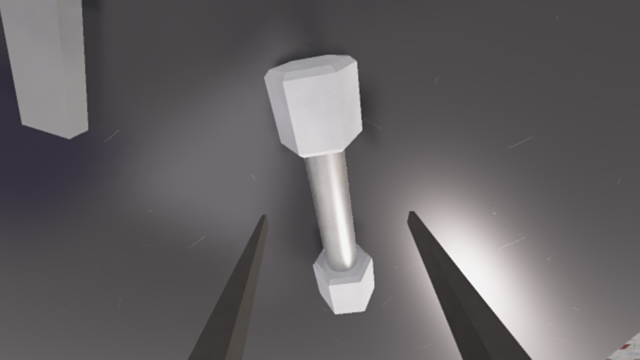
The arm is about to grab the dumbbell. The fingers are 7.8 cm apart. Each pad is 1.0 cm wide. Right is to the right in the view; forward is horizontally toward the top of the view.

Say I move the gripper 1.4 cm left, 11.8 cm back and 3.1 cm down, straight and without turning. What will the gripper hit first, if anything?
The dumbbell
